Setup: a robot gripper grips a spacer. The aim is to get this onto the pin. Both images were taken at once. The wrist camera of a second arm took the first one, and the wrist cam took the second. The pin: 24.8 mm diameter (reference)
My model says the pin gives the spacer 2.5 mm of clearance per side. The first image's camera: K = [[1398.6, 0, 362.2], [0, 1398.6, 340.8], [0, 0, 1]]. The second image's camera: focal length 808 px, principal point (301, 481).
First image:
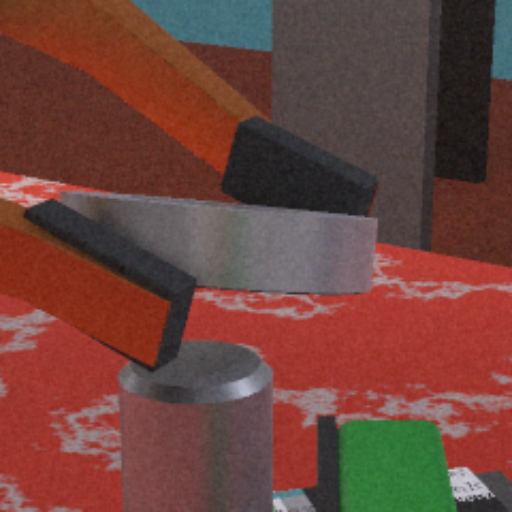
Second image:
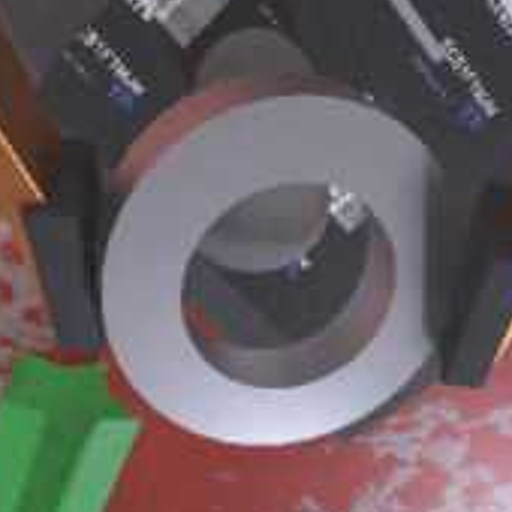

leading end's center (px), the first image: (214, 276)
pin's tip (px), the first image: (195, 362)
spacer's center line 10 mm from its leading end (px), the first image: (220, 213)
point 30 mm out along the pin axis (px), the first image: (192, 179)
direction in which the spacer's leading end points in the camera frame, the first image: [-0.09, 0.99, 0.11]
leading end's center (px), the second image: (270, 259)
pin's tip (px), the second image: (252, 204)
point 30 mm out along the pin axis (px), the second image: (247, 302)
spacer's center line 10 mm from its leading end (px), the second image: (289, 290)
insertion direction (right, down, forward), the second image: [-0.03, -0.67, 0.74]
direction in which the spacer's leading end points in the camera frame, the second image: [-0.28, -0.62, 0.73]
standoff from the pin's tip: 14 mm
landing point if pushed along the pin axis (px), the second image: (270, 218)
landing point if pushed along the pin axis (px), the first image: (216, 358)

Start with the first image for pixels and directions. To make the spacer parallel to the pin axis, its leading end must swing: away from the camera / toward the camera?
away

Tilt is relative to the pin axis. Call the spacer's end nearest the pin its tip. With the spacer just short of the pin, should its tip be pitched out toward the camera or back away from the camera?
Back away from the camera

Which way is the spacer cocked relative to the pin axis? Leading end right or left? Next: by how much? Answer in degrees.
left, 5 degrees

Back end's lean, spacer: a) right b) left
a

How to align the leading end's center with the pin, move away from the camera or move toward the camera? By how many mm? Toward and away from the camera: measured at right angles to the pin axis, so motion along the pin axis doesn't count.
toward, 1 mm

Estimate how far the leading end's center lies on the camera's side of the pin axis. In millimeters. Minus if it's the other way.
-1

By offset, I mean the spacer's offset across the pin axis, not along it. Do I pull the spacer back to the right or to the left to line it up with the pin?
left

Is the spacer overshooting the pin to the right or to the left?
right
